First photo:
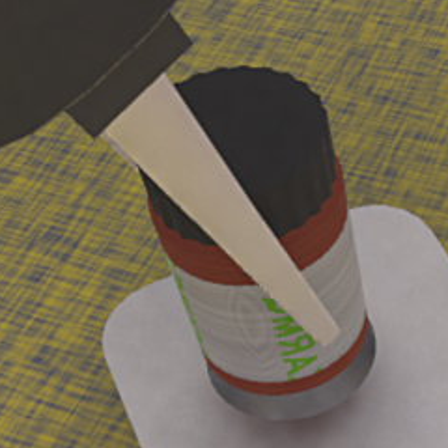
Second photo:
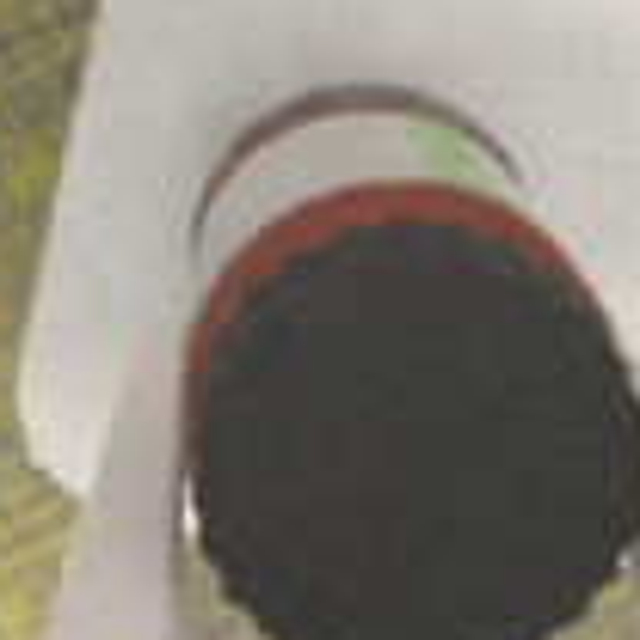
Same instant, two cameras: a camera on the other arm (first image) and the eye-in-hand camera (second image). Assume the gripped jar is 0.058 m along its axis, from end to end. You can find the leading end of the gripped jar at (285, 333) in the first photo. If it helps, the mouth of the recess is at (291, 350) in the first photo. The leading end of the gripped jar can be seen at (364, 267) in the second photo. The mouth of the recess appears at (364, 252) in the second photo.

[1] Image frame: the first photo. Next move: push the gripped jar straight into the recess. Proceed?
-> Yes. It's lined up and straight, so slide it straight in.
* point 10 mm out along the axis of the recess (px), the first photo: (283, 322)
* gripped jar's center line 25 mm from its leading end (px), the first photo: (264, 256)
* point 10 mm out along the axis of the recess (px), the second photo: (371, 277)
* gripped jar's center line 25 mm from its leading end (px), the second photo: (385, 341)
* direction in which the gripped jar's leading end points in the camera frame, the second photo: [0.01, -0.28, 0.96]
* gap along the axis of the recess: 5.8 mm
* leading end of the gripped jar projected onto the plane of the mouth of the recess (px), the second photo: (360, 252)
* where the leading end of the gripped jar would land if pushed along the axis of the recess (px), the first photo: (290, 349)
